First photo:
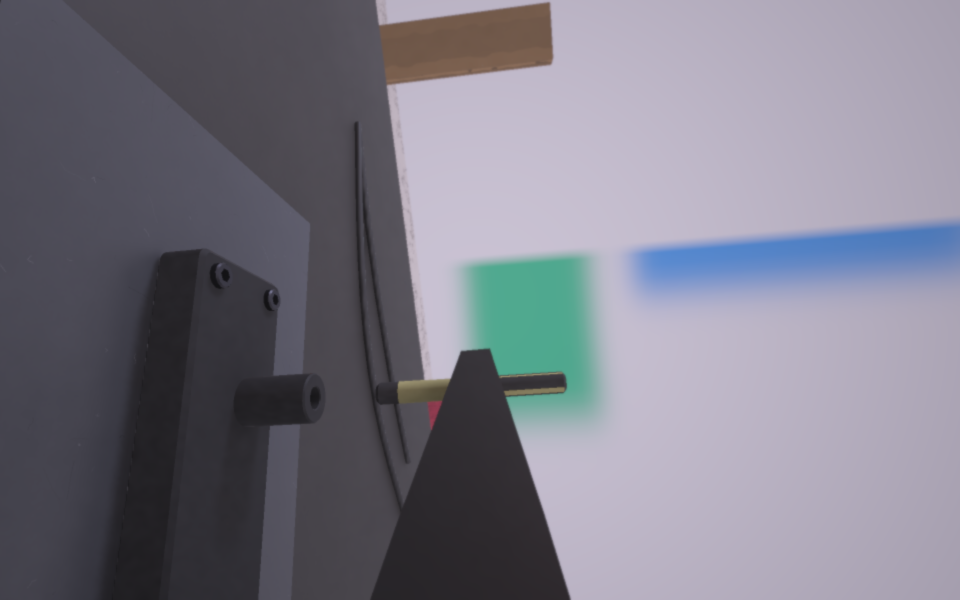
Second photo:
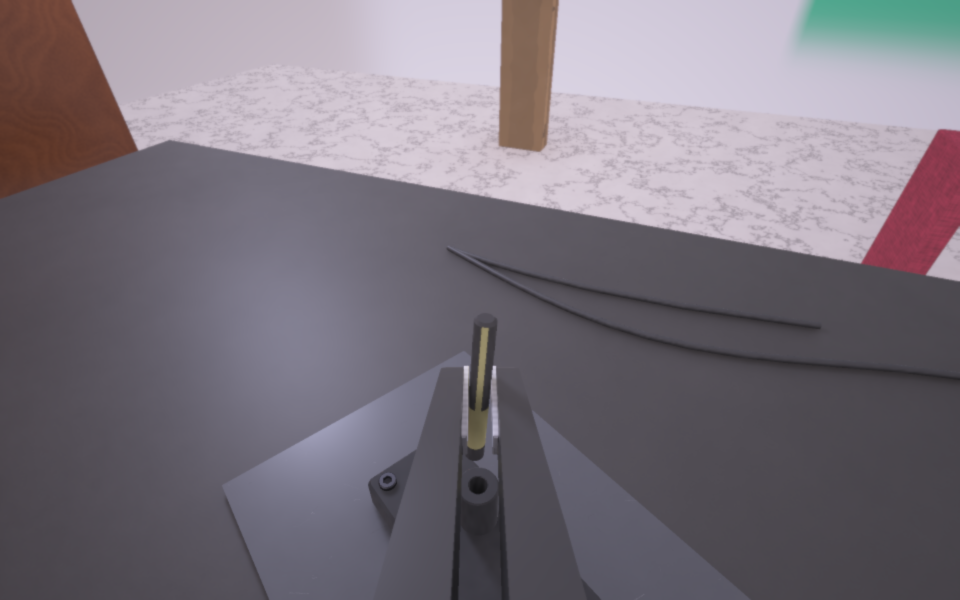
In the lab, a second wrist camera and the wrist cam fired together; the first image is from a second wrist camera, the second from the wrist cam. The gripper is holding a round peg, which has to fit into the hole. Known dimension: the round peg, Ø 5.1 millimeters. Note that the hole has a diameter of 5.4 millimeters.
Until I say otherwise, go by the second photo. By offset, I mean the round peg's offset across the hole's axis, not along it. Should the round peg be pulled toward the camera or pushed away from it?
pushed
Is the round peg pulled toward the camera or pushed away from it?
pulled
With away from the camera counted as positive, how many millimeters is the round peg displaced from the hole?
-0.8 mm
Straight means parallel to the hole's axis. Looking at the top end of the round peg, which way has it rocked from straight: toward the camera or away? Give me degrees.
Away from the camera, 4°
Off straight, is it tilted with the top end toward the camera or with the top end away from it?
Top away
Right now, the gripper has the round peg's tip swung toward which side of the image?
Left
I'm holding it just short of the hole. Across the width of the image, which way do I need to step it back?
To the right.
